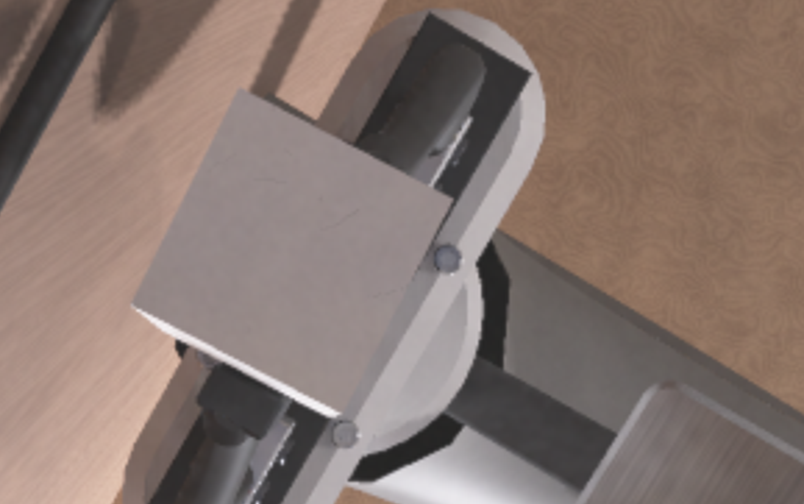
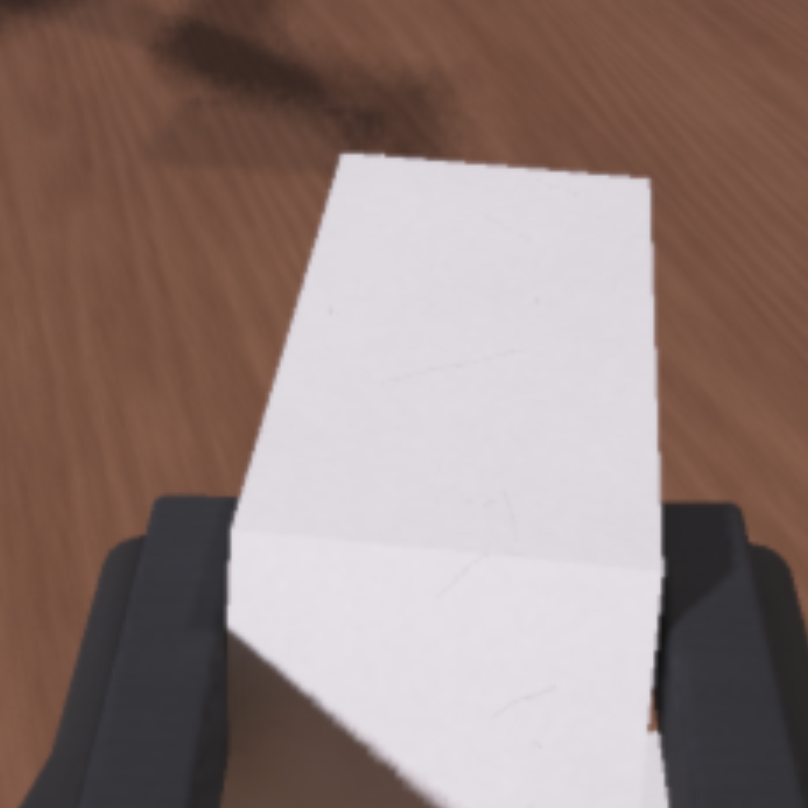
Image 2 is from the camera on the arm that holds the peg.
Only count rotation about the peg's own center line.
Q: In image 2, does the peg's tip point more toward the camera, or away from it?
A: away
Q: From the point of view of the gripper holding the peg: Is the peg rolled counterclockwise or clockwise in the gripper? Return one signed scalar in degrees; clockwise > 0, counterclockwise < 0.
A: 3
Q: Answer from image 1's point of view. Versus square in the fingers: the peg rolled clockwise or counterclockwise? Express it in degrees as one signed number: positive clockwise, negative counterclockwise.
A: -3
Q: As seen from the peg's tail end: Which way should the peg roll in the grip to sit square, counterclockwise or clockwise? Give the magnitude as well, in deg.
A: counterclockwise, 3 degrees
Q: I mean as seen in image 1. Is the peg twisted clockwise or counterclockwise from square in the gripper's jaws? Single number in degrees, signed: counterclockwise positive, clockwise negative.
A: 3
